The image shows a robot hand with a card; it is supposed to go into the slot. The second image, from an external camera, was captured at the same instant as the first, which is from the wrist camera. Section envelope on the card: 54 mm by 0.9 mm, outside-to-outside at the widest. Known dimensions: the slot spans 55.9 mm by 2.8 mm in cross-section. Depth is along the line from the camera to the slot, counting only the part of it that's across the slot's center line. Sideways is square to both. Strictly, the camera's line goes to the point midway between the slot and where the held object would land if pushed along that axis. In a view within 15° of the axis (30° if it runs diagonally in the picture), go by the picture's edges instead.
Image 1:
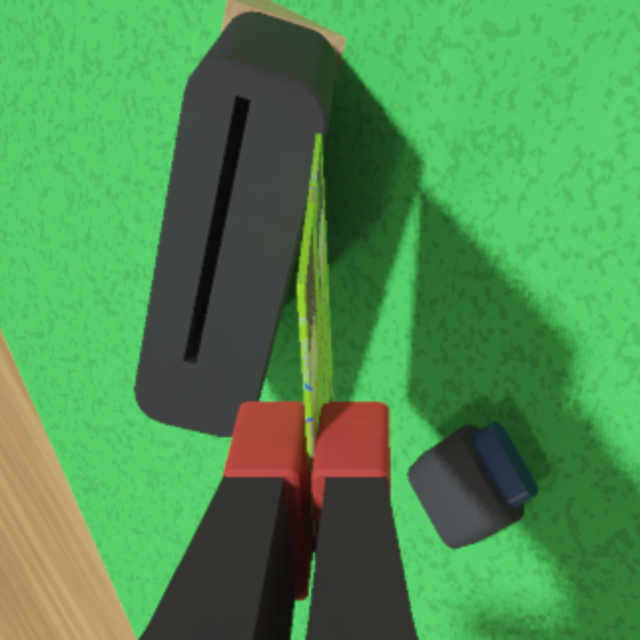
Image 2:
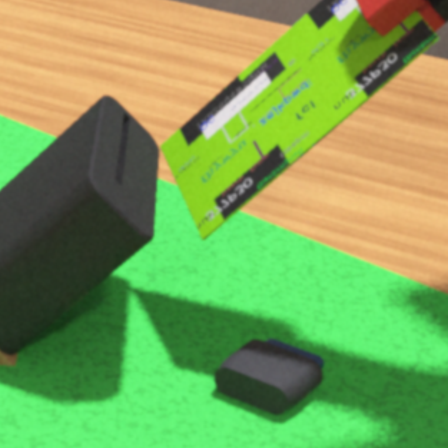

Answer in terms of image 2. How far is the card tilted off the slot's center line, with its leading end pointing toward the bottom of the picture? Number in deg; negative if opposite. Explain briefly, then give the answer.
Leading end at (180, 191)
50 mm back along its center line: (305, 80)
If it were straight, that would be at (306, 84)
The difference has a component of 3.2 px toward the top of the picture
At about 3.39 px/mm, that's 3.2 / 3.39 = 0.9 mm
Its rear end leans asin(0.9 / 50) = 1° that way, so its leading end points toward the bottom of the picture
Final answer: 1
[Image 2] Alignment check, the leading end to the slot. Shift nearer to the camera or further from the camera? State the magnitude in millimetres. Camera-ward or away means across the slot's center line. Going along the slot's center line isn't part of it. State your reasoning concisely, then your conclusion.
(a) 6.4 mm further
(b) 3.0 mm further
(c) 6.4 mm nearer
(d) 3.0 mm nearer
Image 2: leading end at (180, 191), slot at (123, 147)
Image 1: leading end at (325, 275), slot at (214, 240)
Let g be the gap along the axis, d the offset away from image 2's camera, and s the offset downward in image 2
s ≈ 21.7 mm
In image 2 it looks 4.4 mm out along the axis: 0.96 g + 0.28 d - 0.01 s = 4.4
In image 1 it looks -2.2 mm out along the axis: 0.37 g - 0.92 d + 0.12 s = -2.2
Solving: g = 2.9 mm, d = 6.4 mm
Final answer: c
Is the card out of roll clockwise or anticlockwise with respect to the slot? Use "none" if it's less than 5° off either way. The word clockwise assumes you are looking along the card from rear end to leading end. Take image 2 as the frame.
anticlockwise
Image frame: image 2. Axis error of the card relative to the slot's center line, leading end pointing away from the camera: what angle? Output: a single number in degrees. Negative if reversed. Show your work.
If it were straight, the card would be seen about 74° from end-on
It's seen about 78° from end-on
Its rear end leans 78 - 74 = 4° further from the camera, so its leading end points nearer to the camera
Final answer: -4
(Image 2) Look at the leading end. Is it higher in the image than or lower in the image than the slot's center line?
lower
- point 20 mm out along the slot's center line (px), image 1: (199, 280)
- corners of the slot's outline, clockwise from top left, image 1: (235, 95), (250, 99), (196, 364), (183, 361)
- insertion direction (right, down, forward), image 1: [-0.03, -0.57, 0.82]
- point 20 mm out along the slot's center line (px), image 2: (171, 104)
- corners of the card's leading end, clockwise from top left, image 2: (160, 148), (162, 149), (202, 238), (200, 237)
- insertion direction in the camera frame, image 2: [-0.70, 0.59, 0.40]
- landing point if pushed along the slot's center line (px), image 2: (173, 197)
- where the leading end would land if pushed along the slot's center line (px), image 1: (326, 270)
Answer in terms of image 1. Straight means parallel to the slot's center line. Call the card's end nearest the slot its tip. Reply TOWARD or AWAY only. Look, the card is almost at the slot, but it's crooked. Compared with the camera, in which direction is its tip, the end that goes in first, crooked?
AWAY
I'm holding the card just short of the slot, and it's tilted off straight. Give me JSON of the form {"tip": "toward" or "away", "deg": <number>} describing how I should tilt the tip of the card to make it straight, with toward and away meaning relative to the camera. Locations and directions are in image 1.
{"tip": "toward", "deg": 4}
